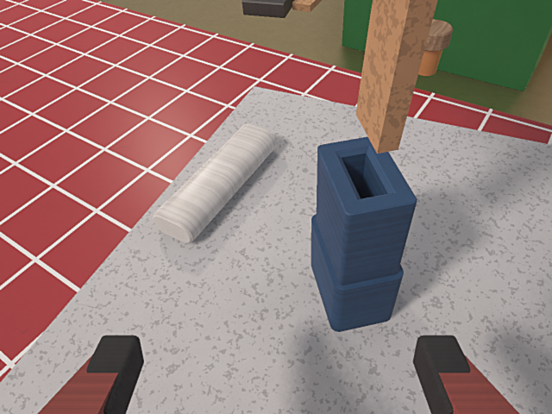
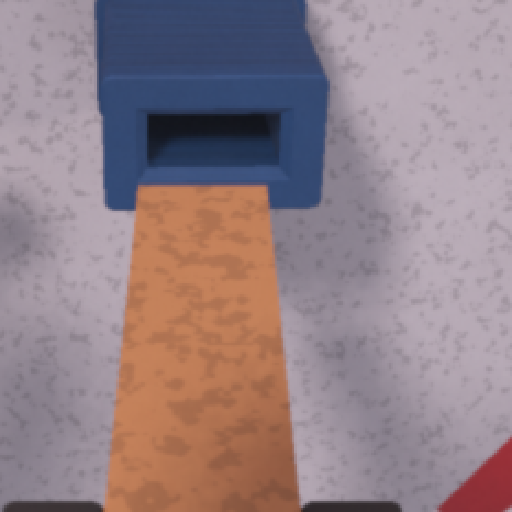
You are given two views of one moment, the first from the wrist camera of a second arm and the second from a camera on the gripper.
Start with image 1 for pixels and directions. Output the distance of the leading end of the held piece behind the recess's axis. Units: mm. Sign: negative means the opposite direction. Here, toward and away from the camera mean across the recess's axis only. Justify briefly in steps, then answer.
Image 1: tip at [376, 131], recess at [364, 171]
Image 2: tip at [202, 205], recess at [214, 145]
Let g be the gap along the axis, d the offset away from image 1's camera, and s the offset to the right in image 1
s ≈ 2.0 mm
In image 1 it looks 11.8 mm out along the axis: 0.75 g + 0.67 d - 0.01 s = 11.8
In image 2 it looks -3.1 mm across the axis (right is positive): 0.83 d - 0.56 s = -3.1
Solving: g = 17.9 mm, d = -2.4 mm
=> -2.4
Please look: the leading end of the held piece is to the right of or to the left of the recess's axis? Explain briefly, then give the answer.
Tip at [376, 131], recess at [364, 171]
Gap along the axis ≈ 17.9 mm
Pushed straight in, it lands at [369, 176]
Its miss has a component of 6.4 px to the right
Scale that way ≈ 3.12 px/mm
Offset = 6.4 / 3.12 = 2.1 mm
=> right
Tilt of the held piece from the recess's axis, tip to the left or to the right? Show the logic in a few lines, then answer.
Tip at [376, 131]
30 mm back along its center line: [395, 34]
If it were straight, that would be at [390, 31]
The difference has a component of 5.6 px to the right
At about 4.25 px/mm, that's 5.6 / 4.25 = 1.3 mm
Its back end leans asin(1.3 / 30) = 2° that way, so its tip points to the left
=> left
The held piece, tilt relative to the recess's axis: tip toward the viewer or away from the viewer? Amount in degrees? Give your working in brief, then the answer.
If it were straight, the held piece would be seen about 53° from end-on
It's seen about 51° from end-on
Its back end leans 53 - 51 = 2° toward the viewer, so its tip points away from the viewer
=> away, 2°
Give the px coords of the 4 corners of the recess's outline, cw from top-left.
[341, 153], [366, 149], [389, 190], [361, 195]
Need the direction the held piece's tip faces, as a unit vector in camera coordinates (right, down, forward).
[0.02, 0.64, 0.77]
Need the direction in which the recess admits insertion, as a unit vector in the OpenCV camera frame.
[0.05, 0.68, 0.73]
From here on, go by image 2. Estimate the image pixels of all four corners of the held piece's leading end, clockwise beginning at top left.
[138, 185], [266, 185], [265, 224], [139, 224]
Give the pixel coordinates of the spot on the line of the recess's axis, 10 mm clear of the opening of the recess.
[219, 174]
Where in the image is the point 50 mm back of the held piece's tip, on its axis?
[202, 447]
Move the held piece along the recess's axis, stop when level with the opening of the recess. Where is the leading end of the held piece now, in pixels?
[195, 150]
